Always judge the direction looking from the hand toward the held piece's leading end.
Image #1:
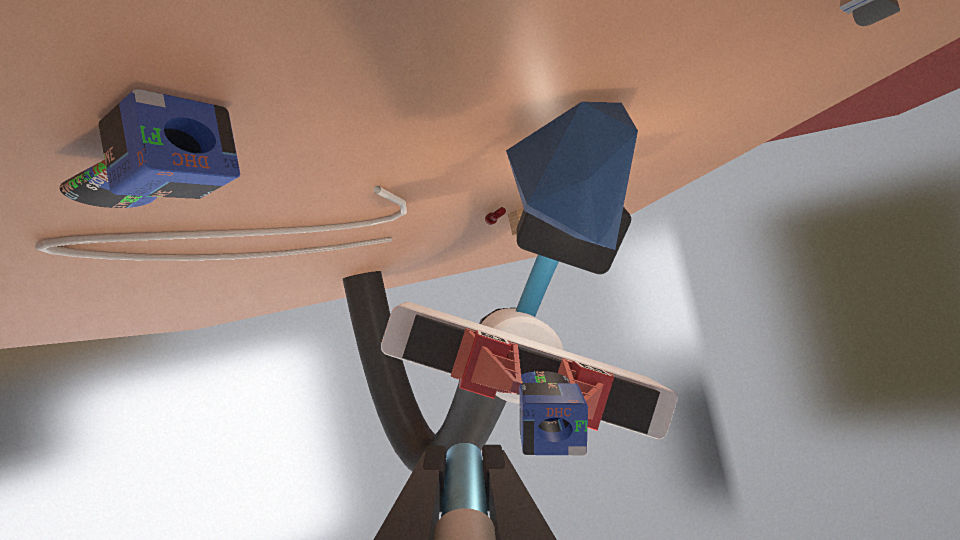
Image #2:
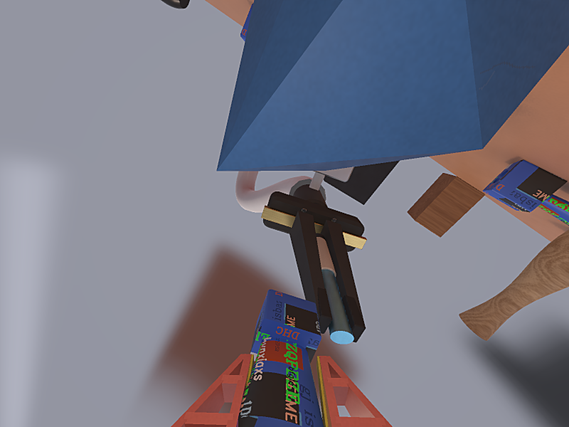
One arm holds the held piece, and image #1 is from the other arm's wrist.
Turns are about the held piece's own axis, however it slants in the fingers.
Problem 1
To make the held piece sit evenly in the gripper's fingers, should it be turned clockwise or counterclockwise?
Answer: Counterclockwise
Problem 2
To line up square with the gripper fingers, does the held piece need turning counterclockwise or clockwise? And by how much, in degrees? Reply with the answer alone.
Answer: 18 deg counterclockwise
